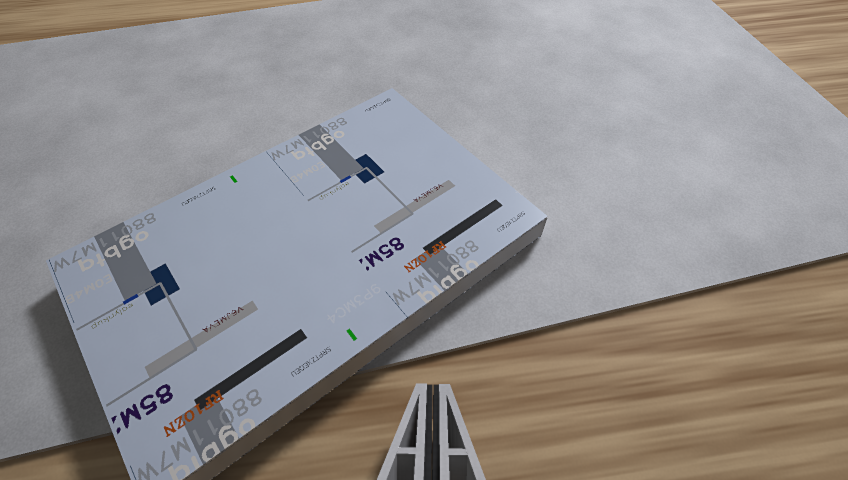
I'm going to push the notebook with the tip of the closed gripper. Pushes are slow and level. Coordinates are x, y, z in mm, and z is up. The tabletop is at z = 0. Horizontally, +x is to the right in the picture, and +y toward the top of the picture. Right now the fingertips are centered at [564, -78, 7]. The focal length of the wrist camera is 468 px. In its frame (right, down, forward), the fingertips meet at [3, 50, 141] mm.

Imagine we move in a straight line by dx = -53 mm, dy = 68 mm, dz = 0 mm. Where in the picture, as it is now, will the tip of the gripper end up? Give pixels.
[294, 226]

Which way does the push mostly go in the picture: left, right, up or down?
up

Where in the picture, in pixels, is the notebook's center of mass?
[307, 247]

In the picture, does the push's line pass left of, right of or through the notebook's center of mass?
Through it

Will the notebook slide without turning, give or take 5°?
Yes.
